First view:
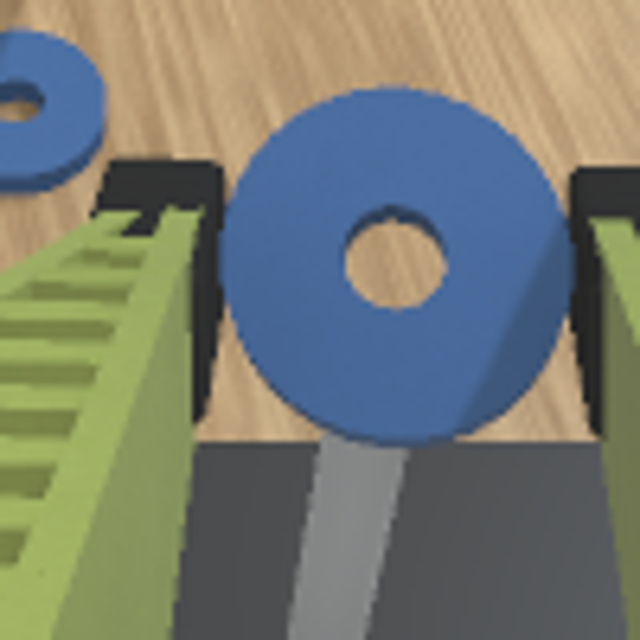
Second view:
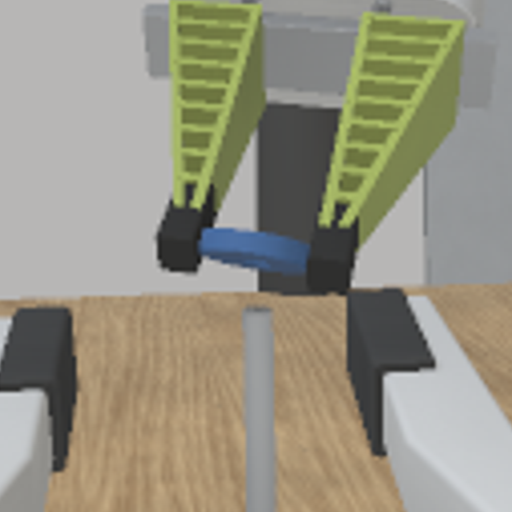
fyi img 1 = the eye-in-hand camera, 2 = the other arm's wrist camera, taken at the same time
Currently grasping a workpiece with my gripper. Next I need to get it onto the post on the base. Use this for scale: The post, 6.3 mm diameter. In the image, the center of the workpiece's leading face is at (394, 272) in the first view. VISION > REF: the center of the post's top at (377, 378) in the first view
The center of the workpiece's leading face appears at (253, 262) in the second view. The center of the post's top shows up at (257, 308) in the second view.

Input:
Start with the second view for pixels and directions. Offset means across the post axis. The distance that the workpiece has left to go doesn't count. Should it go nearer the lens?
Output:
No

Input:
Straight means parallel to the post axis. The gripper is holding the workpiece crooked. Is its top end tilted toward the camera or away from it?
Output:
away

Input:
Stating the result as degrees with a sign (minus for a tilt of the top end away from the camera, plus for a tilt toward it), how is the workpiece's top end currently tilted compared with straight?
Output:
-19°
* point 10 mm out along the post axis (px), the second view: (256, 261)
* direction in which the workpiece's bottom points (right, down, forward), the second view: [-0.17, 0.95, -0.27]
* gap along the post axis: 10 mm
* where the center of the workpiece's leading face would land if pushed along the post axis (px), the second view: (254, 310)
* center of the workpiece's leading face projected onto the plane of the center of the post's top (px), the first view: (379, 348)
